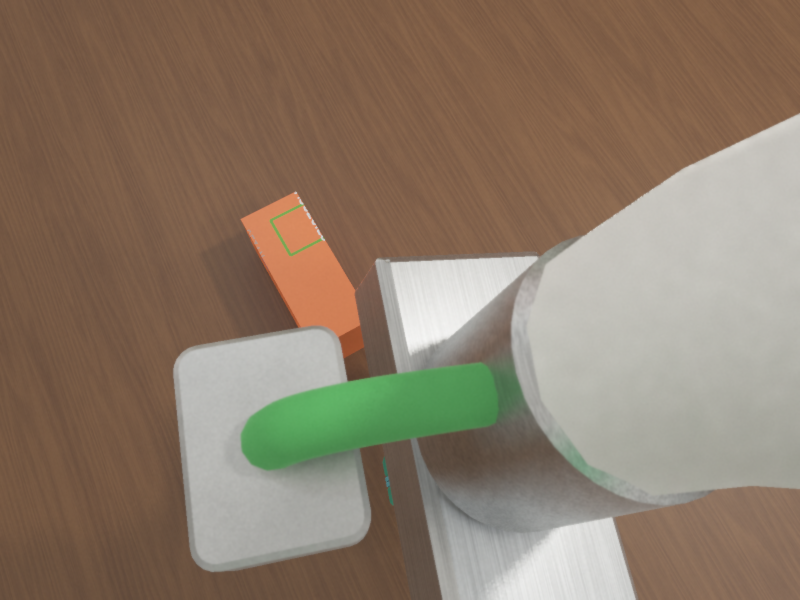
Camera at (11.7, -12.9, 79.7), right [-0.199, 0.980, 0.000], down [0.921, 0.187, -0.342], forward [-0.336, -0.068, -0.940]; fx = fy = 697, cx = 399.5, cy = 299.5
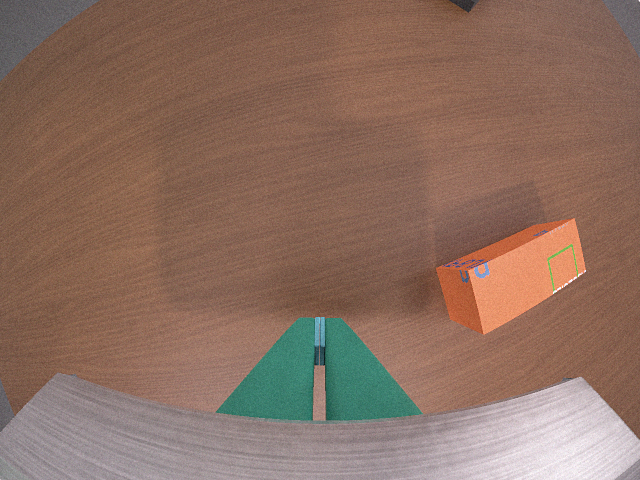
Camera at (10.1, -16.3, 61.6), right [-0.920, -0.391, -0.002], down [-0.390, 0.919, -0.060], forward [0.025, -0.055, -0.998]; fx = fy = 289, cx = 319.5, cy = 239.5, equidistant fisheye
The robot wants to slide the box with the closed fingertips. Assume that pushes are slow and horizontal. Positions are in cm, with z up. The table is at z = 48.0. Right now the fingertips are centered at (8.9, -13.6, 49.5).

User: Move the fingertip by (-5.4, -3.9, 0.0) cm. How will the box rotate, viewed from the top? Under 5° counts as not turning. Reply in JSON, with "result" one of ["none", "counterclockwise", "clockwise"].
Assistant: {"result": "none"}

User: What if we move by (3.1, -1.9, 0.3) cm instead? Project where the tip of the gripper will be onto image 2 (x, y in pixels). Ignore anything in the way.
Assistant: (267, 257)
